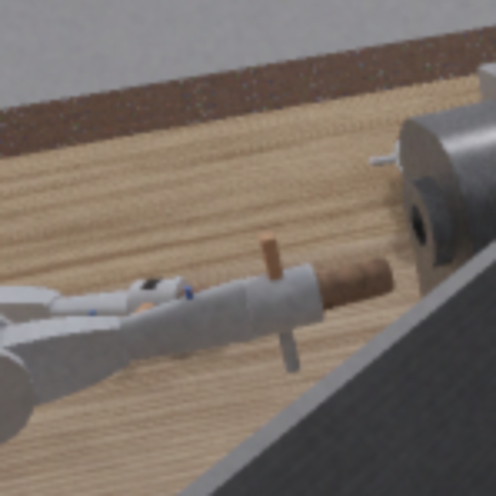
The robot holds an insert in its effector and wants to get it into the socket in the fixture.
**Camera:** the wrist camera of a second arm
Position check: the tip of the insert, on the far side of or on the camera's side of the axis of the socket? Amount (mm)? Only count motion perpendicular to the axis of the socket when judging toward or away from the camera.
Far side, 1.8 mm
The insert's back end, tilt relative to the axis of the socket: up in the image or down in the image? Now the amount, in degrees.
Up, 1°
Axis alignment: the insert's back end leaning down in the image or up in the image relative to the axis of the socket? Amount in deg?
Up, 1°
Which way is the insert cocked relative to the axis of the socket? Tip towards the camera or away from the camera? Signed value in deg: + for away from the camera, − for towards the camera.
-3
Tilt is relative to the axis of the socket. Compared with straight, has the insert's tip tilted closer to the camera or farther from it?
Closer to the camera.
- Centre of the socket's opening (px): (418, 225)
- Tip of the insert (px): (389, 274)
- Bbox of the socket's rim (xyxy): [410, 204, 425, 246]
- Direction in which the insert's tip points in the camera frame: [0.92, -0.23, 0.33]
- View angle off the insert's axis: 80°
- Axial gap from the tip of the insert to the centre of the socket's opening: 5.5 mm
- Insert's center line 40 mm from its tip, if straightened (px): (109, 347)
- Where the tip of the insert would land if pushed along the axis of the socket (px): (425, 265)
